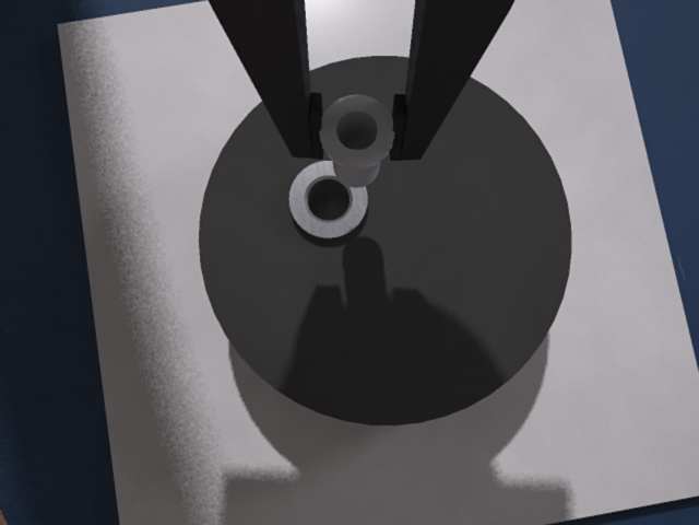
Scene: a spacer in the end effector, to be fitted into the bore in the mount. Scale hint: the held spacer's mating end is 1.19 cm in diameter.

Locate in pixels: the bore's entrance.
(328, 199)
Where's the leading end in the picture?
(356, 165)
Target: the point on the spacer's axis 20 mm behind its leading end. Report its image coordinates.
(356, 136)
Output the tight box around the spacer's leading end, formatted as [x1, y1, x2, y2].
[333, 143, 379, 187]
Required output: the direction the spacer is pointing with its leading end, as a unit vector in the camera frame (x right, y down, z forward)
[0.01, 0.14, 0.99]
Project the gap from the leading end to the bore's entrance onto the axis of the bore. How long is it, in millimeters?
Can't tell exactly when looking along the axis: about 9 to 25 mm. A side view would settle it.
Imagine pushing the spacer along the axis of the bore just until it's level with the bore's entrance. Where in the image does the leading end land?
(354, 185)
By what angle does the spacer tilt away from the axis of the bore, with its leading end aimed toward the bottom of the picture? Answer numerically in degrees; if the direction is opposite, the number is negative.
+1.9
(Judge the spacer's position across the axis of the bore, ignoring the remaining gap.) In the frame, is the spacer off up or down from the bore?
up
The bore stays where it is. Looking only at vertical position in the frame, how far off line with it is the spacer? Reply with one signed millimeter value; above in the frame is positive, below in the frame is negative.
+4.2 mm
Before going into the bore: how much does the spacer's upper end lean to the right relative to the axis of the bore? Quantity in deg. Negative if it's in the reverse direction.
-0.9
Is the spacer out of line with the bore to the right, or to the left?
right
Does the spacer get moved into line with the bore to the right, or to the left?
left
